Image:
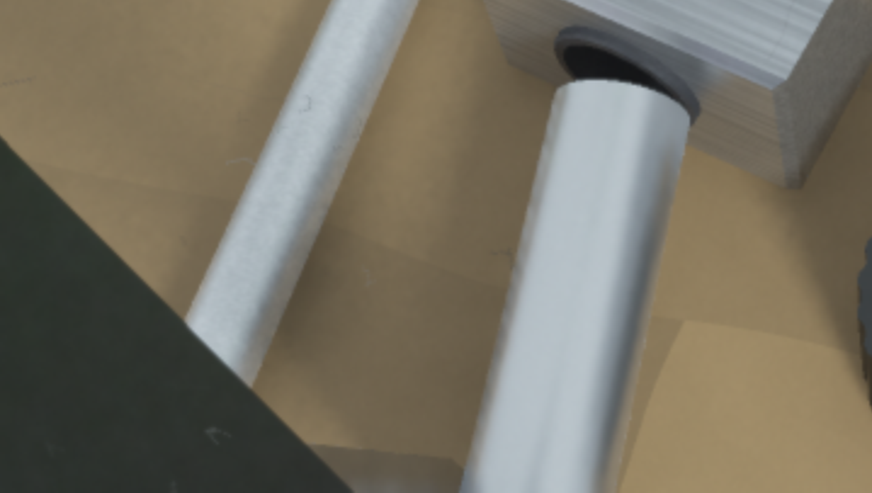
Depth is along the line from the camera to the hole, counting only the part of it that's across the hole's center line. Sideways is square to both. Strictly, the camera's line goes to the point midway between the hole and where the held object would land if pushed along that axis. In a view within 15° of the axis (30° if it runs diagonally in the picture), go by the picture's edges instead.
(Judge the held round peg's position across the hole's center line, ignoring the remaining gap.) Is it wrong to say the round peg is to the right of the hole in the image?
No
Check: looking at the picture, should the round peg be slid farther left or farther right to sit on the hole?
Farther left
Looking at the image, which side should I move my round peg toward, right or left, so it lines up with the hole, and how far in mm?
Left, 1 mm
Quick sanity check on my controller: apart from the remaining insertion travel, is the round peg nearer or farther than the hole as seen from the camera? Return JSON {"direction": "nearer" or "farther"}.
{"direction": "nearer"}
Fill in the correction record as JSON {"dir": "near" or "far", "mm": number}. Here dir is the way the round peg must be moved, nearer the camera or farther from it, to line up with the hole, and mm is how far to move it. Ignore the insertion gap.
{"dir": "far", "mm": 3}
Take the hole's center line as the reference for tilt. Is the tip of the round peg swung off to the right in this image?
No.
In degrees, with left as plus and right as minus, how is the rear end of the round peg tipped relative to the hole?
-18°
